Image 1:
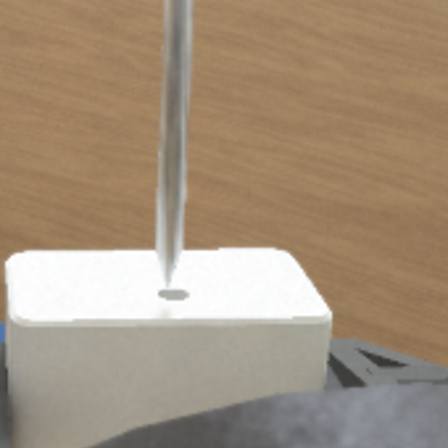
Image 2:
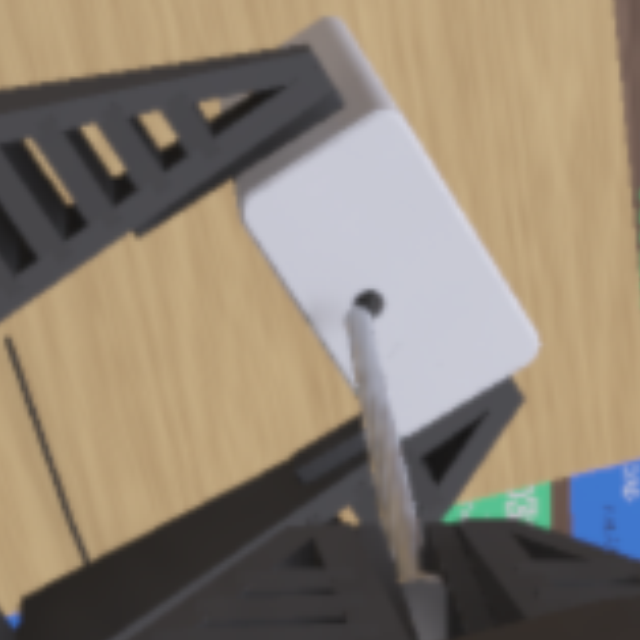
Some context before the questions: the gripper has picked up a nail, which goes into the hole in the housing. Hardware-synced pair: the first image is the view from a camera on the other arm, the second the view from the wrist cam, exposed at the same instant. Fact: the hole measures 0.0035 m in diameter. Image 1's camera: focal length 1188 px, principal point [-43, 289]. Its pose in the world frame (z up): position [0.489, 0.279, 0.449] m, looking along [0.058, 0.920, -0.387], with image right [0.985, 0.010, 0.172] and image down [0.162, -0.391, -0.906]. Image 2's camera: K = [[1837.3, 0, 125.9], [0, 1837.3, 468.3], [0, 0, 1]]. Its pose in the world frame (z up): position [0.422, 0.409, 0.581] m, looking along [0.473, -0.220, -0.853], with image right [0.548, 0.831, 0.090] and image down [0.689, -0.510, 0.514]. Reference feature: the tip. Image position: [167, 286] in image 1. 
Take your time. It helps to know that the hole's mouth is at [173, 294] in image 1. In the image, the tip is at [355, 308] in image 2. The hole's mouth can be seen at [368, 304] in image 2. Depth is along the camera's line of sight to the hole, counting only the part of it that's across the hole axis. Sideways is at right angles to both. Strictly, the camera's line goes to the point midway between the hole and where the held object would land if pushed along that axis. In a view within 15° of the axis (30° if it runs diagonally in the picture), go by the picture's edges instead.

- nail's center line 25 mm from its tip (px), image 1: [177, 51]
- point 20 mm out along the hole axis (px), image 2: [390, 364]
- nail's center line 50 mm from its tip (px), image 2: [391, 487]
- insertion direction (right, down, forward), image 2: [0.01, -0.38, 0.93]
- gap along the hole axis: 2 mm
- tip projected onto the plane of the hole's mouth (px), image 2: [353, 304]
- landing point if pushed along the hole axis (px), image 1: [166, 299]
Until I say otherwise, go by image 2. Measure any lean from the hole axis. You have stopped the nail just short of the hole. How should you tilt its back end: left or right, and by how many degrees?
Right, 2°
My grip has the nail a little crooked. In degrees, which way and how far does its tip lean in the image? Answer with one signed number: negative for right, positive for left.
-2°
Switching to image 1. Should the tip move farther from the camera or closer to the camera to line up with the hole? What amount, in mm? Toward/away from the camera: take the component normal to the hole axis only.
farther, 1 mm
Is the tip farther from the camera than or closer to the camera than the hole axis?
closer
